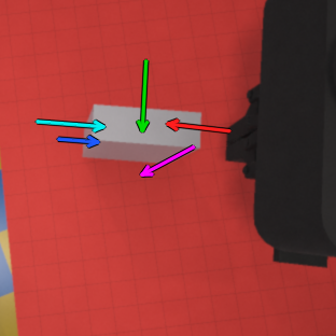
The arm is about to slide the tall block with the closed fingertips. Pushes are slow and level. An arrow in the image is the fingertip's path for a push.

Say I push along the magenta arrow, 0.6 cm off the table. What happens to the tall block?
It slides, and turns clockwise by about 20° (seen from above).
